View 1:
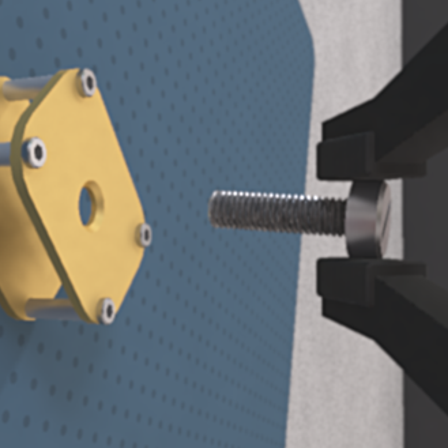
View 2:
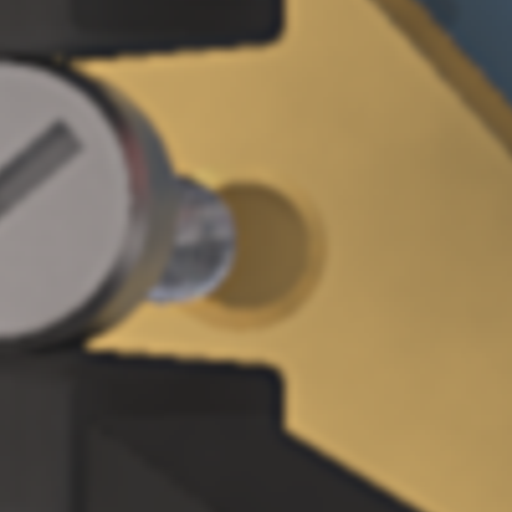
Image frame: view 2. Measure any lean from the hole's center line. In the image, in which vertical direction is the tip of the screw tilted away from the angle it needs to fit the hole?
Down
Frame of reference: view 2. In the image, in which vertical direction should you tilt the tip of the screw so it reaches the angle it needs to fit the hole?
Up
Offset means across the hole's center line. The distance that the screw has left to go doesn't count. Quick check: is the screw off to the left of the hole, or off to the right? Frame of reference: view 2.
It's off to the right.
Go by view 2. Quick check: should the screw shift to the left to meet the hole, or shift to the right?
It should shift to the left.
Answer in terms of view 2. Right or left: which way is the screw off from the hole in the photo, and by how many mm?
Right, 3.3 mm
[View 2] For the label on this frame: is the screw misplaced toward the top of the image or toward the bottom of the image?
Top
